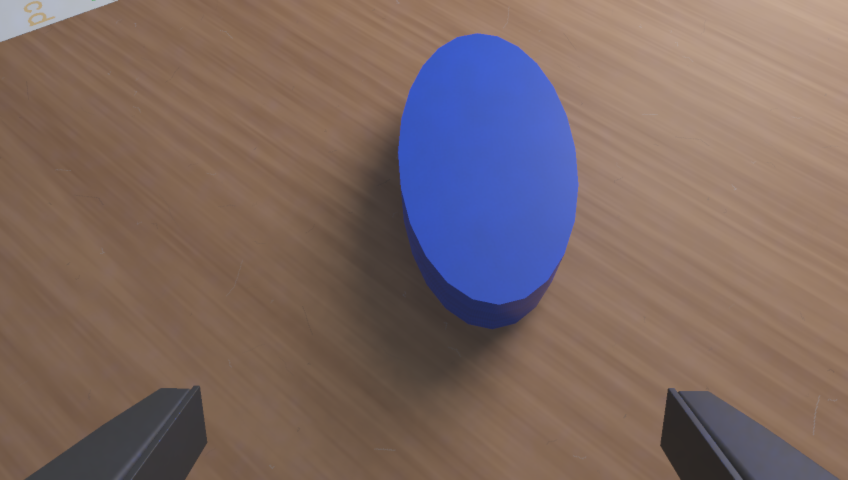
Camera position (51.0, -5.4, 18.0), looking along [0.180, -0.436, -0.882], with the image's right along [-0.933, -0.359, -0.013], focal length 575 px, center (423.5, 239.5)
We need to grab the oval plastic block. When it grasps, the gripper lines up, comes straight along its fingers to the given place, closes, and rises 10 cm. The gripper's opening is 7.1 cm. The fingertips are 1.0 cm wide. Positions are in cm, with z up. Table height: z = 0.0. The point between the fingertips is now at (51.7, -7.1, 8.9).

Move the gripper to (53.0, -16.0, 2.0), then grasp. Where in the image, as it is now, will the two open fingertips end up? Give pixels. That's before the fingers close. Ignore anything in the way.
(384, 186) and (598, 186)

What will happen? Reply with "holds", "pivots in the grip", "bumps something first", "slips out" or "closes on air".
holds

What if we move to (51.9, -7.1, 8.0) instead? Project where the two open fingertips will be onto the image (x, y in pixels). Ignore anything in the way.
(211, 420) and (630, 422)

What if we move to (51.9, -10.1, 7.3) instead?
(298, 284) and (649, 285)

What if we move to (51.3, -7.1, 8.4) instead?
(234, 428) and (676, 431)

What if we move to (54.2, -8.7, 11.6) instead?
(34, 194) and (565, 194)
